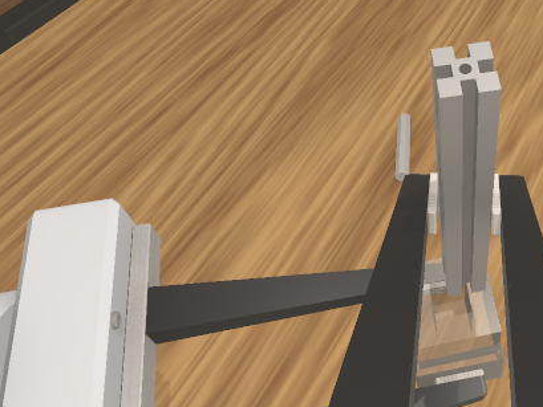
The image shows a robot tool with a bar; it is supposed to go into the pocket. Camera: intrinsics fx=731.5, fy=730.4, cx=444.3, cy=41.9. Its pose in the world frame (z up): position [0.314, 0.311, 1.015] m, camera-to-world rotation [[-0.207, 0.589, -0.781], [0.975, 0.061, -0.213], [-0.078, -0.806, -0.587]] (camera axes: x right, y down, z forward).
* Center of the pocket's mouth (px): (450, 297)
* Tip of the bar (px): (463, 275)
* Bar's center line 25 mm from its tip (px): (463, 237)
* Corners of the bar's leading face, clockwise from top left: (441, 260), (478, 254), (485, 290), (447, 296)
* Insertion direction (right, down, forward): [0.02, 0.61, 0.79]
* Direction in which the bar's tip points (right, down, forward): [0.02, 0.61, 0.79]
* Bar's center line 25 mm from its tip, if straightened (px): (463, 237)
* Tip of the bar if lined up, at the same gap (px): (449, 278)
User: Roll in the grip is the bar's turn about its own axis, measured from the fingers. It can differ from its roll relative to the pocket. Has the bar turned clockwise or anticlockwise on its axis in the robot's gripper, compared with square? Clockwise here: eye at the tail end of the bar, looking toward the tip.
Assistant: Anticlockwise
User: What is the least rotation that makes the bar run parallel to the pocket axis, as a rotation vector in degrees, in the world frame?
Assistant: [0, 0, 0]
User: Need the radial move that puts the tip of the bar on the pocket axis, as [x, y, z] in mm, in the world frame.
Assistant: [1.6, -3.3, 0.0]
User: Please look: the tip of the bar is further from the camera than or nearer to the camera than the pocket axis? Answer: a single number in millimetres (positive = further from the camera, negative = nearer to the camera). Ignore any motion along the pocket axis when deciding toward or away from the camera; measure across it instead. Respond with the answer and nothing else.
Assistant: 1.0
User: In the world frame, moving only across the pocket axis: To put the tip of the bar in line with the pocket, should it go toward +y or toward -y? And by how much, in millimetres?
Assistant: 3.3 mm -y
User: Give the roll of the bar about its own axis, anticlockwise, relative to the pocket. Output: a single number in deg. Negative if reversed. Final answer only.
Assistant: -2
